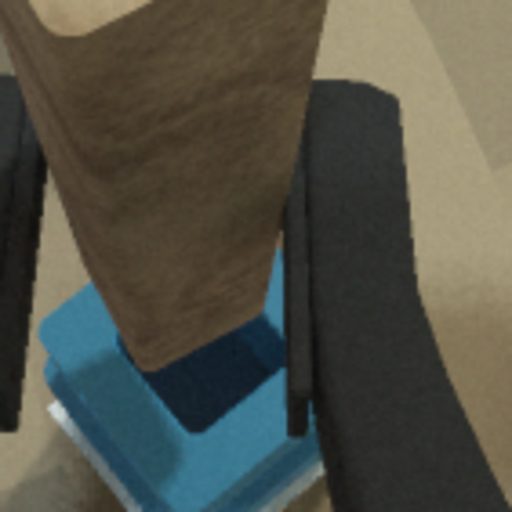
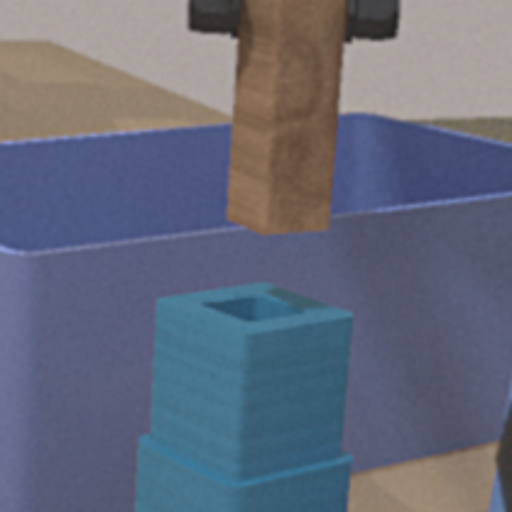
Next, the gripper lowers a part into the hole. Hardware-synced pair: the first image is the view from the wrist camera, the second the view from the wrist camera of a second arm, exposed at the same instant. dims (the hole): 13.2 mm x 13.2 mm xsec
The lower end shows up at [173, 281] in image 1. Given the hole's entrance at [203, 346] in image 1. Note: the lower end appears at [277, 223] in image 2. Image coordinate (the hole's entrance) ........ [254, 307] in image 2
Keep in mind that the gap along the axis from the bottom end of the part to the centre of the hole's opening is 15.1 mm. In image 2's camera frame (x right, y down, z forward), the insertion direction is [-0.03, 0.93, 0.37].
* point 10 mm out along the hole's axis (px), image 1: [203, 328]
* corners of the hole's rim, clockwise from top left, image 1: [109, 336], [212, 255], [297, 355], [193, 440]
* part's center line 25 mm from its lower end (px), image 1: [166, 210]
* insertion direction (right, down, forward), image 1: [0.00, 0.30, 0.96]
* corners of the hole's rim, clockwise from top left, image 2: [198, 302], [259, 293], [310, 311], [248, 322]
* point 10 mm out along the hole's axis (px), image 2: [258, 248]
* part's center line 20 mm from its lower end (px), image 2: [286, 99]
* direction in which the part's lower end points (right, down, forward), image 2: [-0.03, 0.93, 0.36]
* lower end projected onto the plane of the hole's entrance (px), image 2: [270, 313]
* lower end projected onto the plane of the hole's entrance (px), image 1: [176, 313]
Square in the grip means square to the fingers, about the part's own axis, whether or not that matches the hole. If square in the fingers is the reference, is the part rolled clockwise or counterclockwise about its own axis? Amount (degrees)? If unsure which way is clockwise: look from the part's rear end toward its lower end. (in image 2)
29° counterclockwise
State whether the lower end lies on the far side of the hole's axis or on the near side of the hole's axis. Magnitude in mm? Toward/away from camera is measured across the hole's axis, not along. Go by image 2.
3.3 mm to the near side
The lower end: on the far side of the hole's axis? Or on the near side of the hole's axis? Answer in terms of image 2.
near side
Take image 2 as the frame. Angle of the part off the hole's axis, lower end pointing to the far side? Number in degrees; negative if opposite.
0
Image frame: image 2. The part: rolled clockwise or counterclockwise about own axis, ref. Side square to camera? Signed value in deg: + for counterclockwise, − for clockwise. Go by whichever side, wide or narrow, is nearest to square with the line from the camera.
31
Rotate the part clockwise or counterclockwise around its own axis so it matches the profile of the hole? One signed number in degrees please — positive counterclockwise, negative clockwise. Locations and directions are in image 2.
11
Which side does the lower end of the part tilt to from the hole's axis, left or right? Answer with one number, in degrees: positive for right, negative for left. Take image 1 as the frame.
0
